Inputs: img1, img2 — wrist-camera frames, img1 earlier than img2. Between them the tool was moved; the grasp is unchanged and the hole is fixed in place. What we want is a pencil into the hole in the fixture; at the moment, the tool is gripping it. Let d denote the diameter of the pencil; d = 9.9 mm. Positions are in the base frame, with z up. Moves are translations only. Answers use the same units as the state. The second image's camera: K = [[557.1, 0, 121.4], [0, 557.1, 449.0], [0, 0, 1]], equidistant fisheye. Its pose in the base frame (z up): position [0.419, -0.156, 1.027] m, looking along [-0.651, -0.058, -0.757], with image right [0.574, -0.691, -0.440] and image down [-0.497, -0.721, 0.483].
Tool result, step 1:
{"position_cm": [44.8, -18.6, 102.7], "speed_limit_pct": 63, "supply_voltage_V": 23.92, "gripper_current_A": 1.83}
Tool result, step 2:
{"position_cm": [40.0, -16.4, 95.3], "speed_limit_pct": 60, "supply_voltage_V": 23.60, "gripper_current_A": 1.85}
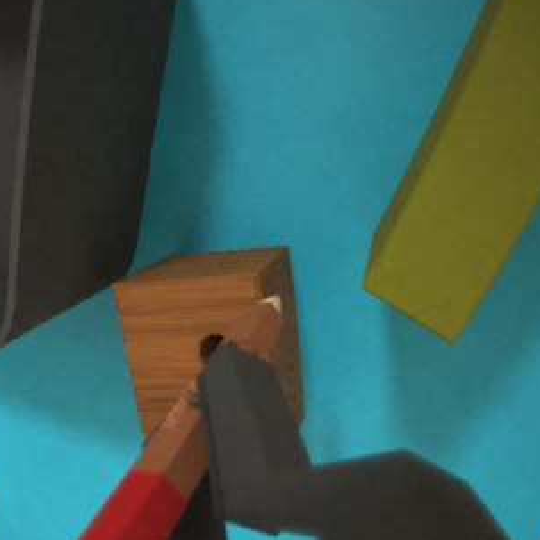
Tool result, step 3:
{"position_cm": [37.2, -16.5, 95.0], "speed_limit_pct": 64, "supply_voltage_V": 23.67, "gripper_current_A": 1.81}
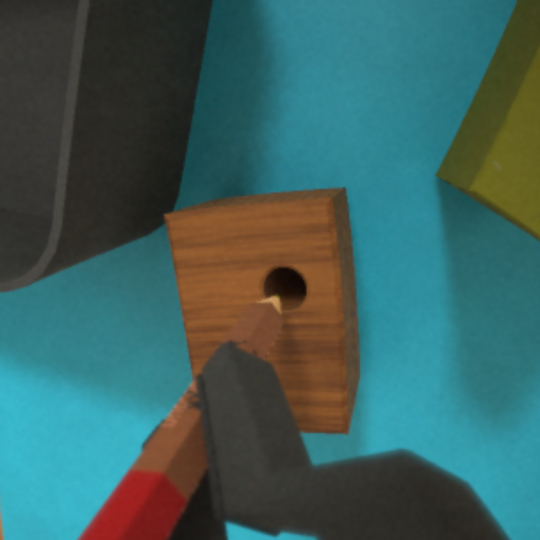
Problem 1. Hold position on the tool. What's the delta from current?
[0.0, 0.0, 0.0]
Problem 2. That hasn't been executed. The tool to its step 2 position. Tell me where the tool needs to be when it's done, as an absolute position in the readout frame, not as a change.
[40.0, -16.4, 95.3]
